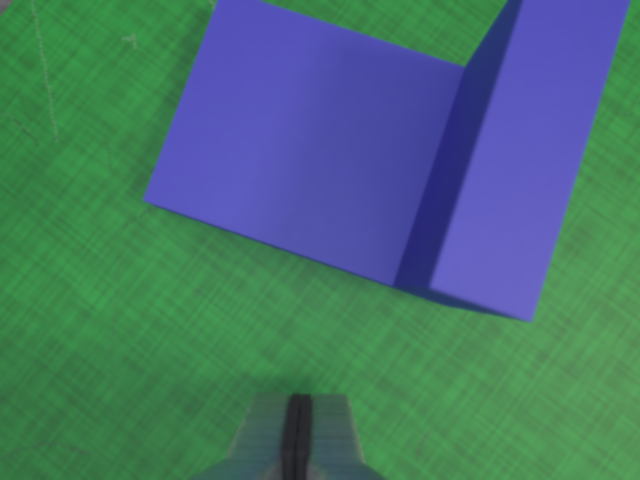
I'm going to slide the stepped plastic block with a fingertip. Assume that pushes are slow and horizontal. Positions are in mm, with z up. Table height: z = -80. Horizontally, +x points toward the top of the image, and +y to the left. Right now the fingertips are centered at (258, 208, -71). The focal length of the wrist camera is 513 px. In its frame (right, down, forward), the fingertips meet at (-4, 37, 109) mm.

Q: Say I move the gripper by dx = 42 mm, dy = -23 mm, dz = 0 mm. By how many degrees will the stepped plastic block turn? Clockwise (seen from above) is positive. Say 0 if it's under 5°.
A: -20

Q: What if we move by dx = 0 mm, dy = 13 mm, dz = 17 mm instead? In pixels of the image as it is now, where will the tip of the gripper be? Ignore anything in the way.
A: (224, 440)

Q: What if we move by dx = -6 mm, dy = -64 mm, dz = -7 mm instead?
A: (589, 436)

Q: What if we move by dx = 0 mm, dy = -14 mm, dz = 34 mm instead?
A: (382, 476)

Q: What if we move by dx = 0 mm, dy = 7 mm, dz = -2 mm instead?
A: (267, 412)

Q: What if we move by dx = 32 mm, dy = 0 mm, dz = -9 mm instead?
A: (303, 265)
